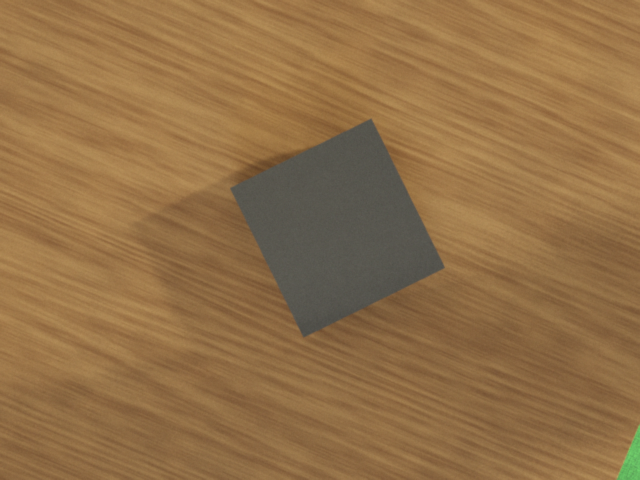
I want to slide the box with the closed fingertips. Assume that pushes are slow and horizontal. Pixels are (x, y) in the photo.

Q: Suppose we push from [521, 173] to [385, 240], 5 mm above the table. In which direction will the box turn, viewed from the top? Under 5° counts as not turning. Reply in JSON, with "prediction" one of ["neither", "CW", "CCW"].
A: {"prediction": "CW"}
